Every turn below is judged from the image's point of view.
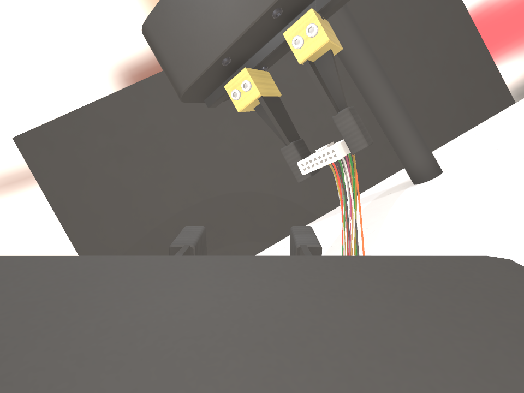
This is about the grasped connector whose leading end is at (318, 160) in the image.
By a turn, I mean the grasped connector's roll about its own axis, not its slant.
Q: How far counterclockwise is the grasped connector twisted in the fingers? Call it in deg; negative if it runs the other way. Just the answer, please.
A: -4

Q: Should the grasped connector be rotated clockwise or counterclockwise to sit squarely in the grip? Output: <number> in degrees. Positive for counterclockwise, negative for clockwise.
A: 4
